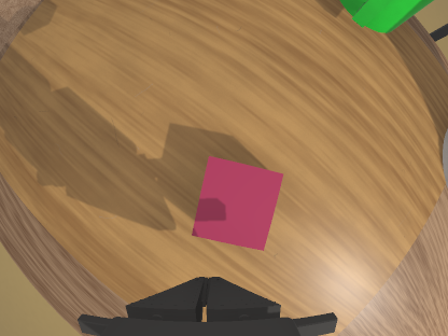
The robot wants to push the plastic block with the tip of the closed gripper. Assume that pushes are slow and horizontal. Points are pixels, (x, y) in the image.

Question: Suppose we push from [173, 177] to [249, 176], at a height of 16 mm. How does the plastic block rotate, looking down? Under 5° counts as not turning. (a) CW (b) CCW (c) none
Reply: a

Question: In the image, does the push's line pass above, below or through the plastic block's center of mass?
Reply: Above it

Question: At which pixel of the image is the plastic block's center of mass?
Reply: [235, 201]

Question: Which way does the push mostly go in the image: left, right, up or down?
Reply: right
